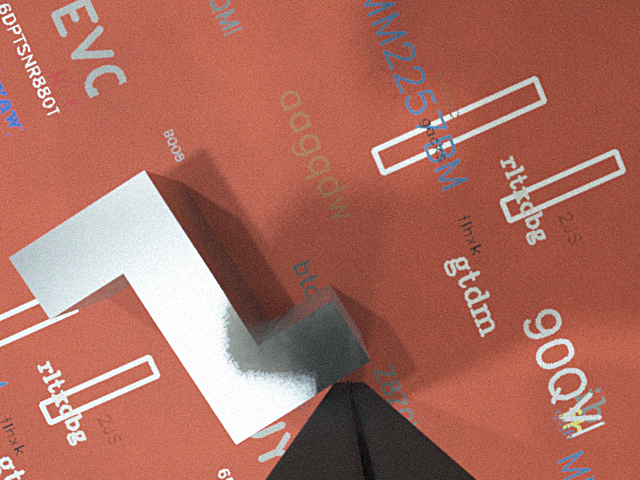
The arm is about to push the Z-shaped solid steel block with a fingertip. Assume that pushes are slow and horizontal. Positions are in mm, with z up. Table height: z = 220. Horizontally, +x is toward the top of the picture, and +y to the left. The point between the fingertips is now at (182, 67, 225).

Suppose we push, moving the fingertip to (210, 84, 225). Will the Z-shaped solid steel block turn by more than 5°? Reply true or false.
true
